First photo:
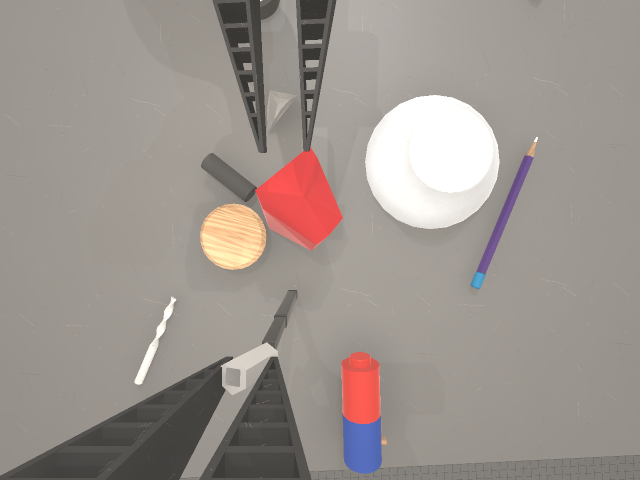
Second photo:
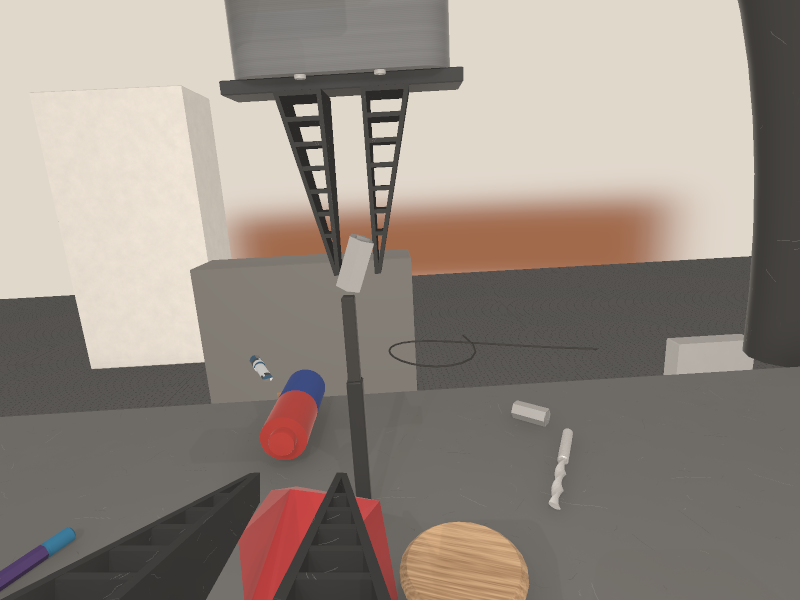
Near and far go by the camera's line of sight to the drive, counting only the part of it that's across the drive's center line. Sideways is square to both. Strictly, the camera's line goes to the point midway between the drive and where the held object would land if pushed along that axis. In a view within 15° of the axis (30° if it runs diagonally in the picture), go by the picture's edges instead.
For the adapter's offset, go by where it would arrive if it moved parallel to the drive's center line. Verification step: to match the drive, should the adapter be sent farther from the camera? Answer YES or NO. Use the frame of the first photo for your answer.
NO
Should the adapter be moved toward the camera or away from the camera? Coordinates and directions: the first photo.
toward the camera
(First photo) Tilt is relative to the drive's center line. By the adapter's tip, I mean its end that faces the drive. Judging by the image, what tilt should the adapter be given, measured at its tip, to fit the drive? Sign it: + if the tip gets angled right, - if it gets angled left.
-20°
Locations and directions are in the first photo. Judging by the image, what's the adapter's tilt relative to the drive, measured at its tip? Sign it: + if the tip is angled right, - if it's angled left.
20°
